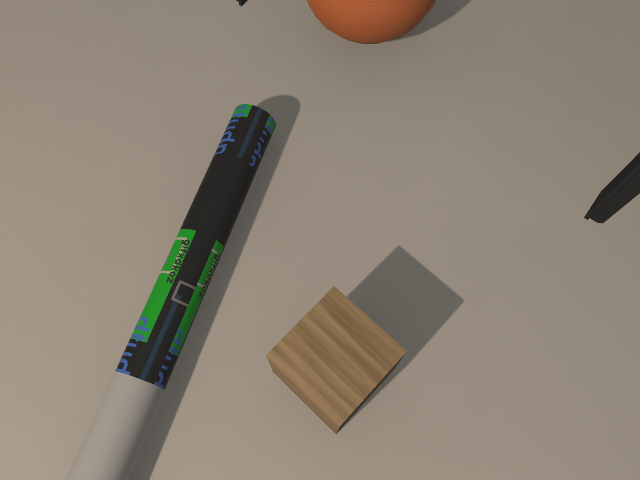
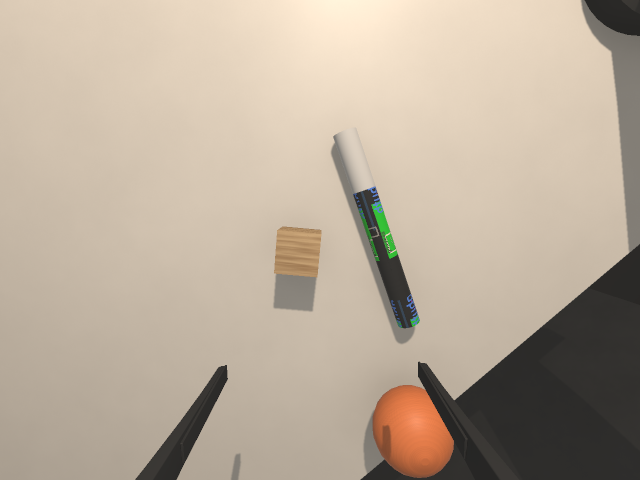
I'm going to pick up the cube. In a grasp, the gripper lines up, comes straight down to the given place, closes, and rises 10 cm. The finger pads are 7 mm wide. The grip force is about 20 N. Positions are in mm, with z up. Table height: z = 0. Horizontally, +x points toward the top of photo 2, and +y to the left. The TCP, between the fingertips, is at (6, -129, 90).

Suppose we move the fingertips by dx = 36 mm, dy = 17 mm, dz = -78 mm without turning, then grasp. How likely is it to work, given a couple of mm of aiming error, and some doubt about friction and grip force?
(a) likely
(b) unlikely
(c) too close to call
a

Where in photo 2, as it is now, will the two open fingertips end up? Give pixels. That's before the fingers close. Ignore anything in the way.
(235, 258) and (358, 256)

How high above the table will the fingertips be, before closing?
11 mm
